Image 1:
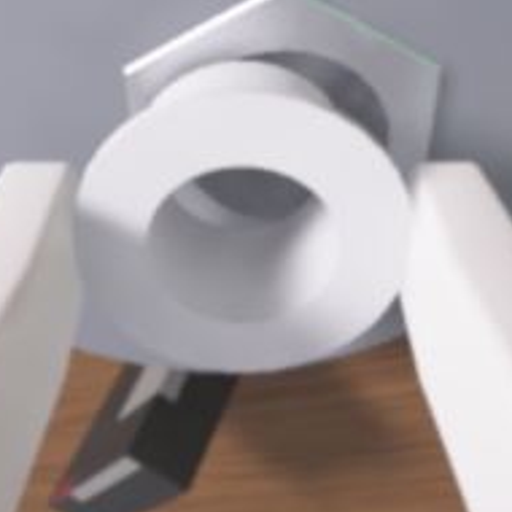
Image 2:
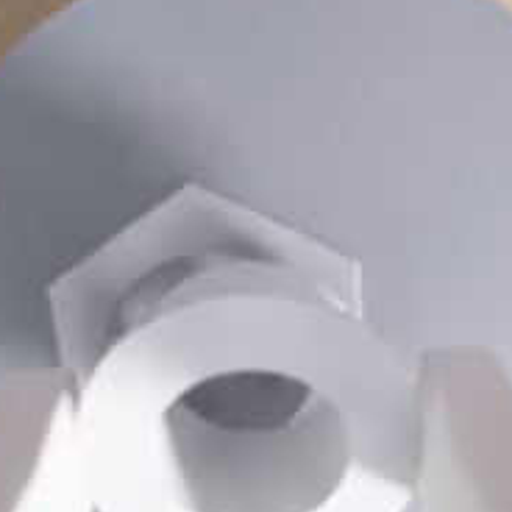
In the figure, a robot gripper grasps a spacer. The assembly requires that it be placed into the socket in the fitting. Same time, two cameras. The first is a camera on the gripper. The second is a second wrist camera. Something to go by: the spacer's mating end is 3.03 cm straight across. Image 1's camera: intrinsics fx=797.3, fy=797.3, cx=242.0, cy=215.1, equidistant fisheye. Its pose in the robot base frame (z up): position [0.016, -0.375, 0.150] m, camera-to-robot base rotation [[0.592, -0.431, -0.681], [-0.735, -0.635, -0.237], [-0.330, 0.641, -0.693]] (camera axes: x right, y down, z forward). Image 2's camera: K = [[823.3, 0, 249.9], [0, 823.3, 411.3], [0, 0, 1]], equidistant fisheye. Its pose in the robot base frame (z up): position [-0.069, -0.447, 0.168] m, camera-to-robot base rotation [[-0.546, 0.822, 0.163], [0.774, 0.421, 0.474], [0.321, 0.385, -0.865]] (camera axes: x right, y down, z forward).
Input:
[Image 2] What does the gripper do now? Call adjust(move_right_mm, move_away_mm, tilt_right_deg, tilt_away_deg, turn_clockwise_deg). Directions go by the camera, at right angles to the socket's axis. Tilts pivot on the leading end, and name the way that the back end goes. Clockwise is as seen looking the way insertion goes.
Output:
adjust(-5.8, 1.1, 0, -8, 0)
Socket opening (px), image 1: (283, 142)
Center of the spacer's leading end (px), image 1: (242, 160)
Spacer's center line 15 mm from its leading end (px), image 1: (242, 221)
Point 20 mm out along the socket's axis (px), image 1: (287, 238)
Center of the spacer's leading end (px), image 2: (250, 363)
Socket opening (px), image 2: (209, 357)
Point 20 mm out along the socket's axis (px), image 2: (202, 420)
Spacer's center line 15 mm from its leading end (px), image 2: (250, 425)
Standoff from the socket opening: 3.9 mm
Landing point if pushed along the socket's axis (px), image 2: (250, 352)
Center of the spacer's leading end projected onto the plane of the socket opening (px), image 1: (242, 144)
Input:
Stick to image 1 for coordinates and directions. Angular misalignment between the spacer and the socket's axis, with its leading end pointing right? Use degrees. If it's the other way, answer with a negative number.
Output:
-1
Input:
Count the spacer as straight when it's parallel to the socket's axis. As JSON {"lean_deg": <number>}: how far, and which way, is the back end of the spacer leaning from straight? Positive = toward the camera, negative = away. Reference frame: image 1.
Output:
{"lean_deg": 8}
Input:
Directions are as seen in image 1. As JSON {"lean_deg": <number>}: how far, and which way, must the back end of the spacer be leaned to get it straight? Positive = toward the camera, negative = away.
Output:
{"lean_deg": -8}
